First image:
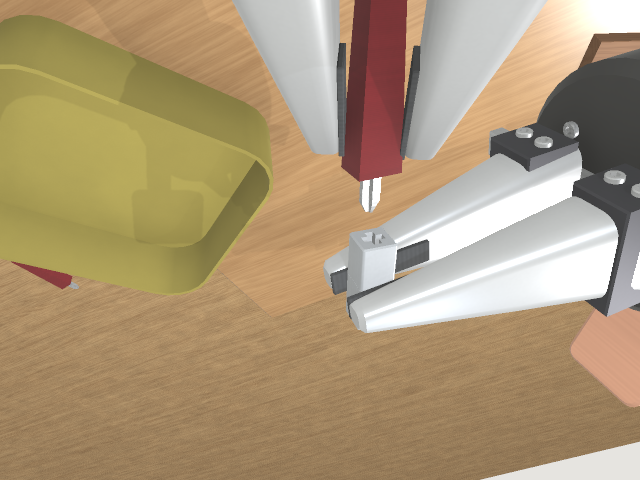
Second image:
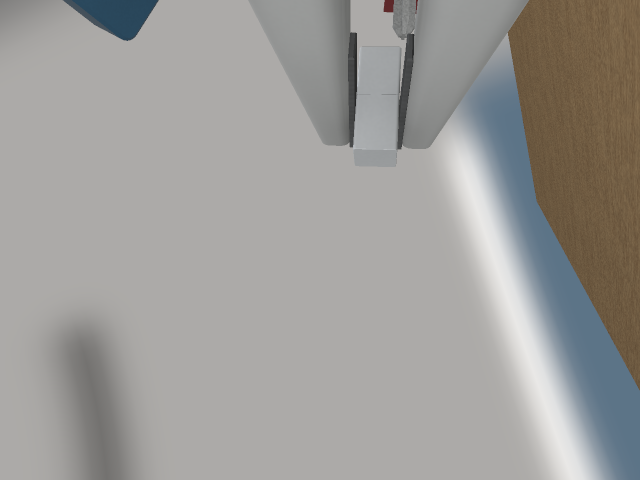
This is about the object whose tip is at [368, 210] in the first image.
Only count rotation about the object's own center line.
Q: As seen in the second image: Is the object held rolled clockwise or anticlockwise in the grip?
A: clockwise
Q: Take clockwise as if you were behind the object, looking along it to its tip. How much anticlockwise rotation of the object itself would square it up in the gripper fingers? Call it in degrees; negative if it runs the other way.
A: -31
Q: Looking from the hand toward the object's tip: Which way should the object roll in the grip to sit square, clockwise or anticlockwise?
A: clockwise
